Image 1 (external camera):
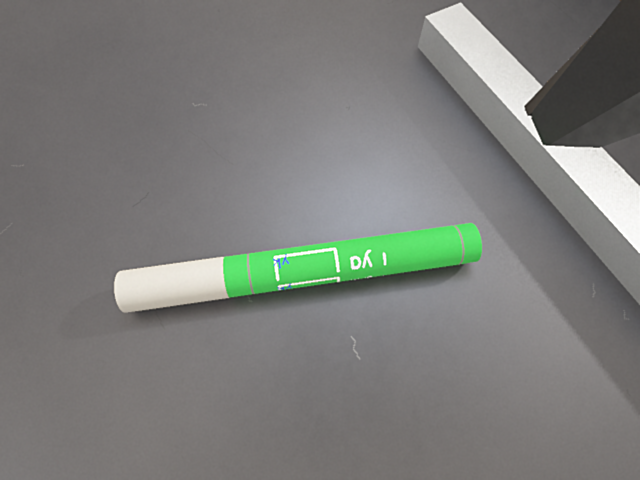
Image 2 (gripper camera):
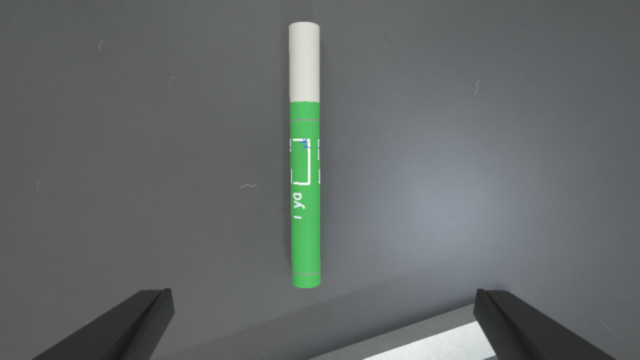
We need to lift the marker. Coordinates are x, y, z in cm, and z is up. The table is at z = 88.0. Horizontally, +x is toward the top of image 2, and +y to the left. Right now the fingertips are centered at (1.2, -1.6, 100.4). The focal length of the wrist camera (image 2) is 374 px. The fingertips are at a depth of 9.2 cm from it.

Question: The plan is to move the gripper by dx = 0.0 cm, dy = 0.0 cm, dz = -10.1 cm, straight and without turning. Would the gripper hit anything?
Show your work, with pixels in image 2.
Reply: Path of the gripper's tip: (323, 300) to (323, 221)
Height above the table: 12.4 cm to 2.3 cm
Nothing is in the way.
Answer: No.

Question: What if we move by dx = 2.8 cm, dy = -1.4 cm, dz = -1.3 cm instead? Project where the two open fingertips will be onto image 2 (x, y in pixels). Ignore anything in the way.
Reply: (240, 182) and (511, 182)
